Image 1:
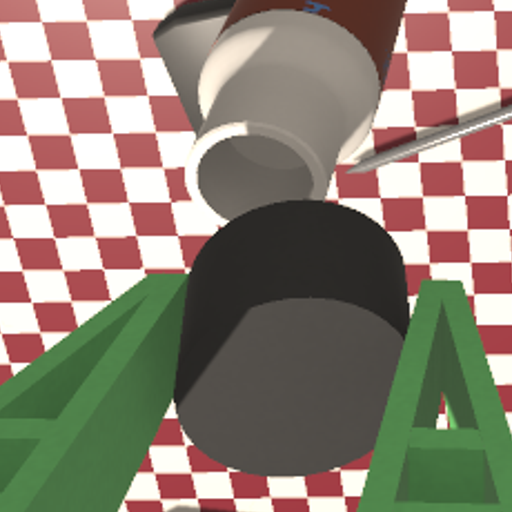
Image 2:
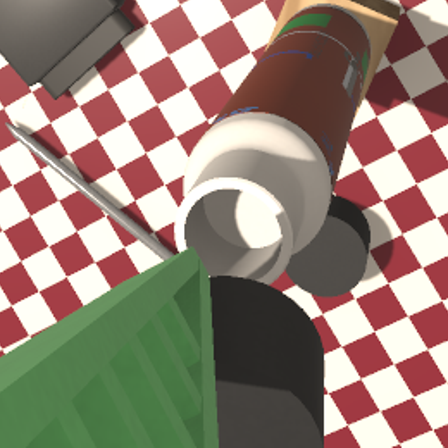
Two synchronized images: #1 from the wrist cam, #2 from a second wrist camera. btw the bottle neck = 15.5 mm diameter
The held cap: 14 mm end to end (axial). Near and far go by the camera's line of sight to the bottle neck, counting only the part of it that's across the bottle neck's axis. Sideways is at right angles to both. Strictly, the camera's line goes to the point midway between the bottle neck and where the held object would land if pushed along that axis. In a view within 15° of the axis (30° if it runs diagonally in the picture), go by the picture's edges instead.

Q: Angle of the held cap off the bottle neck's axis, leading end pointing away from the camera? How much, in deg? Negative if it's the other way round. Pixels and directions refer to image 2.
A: -7
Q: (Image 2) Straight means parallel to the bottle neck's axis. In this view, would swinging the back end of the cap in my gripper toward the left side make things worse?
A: No
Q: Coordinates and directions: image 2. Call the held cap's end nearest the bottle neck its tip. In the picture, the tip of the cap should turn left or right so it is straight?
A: right
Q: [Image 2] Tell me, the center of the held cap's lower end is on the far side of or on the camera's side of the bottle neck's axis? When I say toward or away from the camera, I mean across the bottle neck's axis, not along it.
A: far side
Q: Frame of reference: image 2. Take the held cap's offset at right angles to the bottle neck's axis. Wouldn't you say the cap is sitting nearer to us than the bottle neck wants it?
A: No
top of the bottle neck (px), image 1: (255, 182)
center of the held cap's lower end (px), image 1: (298, 284)
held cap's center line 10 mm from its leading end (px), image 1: (297, 360)
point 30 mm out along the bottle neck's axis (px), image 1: (169, 402)
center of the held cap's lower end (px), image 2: (231, 353)
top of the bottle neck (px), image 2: (232, 236)
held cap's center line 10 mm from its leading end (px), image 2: (221, 421)
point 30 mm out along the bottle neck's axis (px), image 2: (168, 365)
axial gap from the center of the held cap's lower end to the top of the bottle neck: 14 mm
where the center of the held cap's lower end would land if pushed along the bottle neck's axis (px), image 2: (254, 292)
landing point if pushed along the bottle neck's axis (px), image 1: (327, 190)
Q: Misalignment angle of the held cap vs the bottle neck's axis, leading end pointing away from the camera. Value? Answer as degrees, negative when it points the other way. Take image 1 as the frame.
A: +5
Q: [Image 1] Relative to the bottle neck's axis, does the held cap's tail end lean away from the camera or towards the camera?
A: towards
